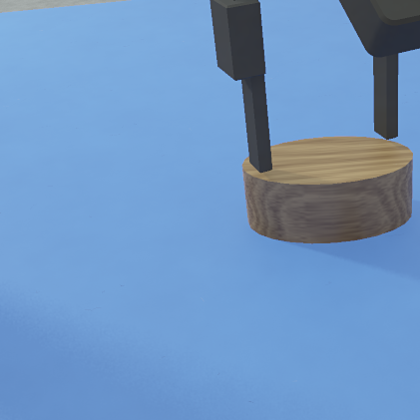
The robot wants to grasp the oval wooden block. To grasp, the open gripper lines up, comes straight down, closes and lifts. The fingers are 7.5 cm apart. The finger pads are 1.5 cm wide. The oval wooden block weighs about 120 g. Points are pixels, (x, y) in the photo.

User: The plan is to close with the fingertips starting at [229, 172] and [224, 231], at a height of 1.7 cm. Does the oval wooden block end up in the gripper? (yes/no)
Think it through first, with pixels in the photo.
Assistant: Way in: clear.
Between the pads: nothing. They close 0.4 cm to the side of it.
Answer: no
